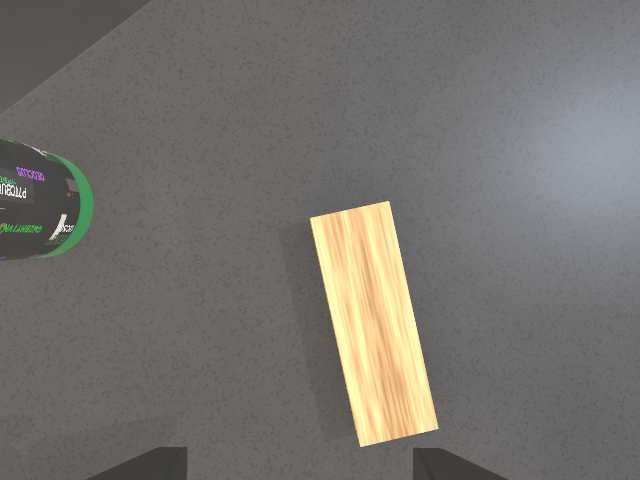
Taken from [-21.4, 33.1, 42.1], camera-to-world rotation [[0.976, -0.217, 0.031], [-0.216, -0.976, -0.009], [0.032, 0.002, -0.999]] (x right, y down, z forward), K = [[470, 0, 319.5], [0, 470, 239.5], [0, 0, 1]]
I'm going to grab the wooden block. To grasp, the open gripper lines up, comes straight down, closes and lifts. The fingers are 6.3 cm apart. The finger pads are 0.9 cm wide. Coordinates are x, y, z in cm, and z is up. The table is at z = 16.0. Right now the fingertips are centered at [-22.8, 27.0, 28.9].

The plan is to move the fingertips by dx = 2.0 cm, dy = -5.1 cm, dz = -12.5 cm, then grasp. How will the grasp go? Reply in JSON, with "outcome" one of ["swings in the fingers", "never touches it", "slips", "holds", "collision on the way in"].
{"outcome": "slips"}
